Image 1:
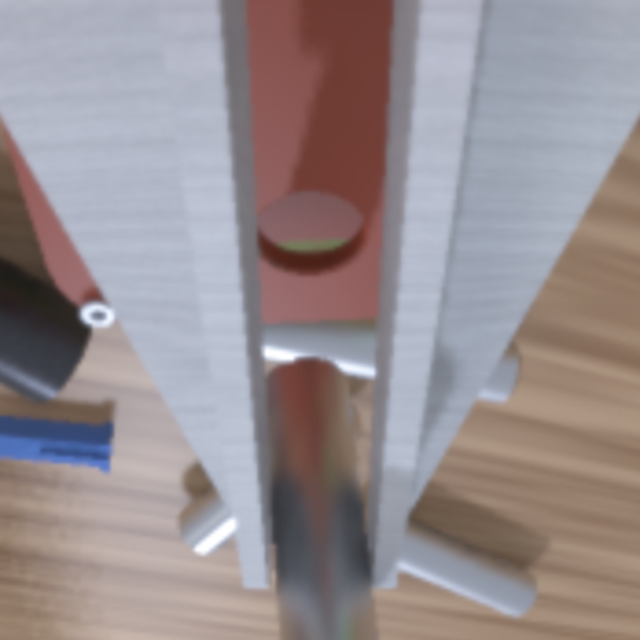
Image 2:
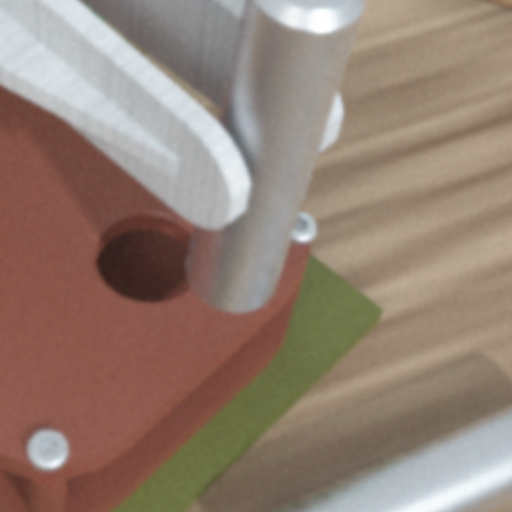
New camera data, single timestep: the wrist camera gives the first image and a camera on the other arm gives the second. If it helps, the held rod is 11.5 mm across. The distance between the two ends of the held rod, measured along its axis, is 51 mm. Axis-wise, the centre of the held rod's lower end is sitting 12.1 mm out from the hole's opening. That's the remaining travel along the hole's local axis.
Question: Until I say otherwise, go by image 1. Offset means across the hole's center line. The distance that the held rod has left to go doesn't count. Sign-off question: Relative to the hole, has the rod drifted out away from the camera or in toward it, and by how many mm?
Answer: Out away from the camera, 15 mm
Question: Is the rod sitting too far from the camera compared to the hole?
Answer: Yes
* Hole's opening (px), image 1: (310, 234)
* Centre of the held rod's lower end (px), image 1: (304, 377)
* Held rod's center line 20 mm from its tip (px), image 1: (316, 502)
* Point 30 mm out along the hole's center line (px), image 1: (312, 416)
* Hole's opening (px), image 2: (147, 255)
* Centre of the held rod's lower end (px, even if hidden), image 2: (229, 280)
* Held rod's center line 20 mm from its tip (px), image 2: (256, 180)
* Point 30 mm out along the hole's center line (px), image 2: (162, 117)
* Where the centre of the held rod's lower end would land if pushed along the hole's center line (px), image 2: (219, 329)
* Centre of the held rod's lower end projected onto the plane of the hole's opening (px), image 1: (304, 310)
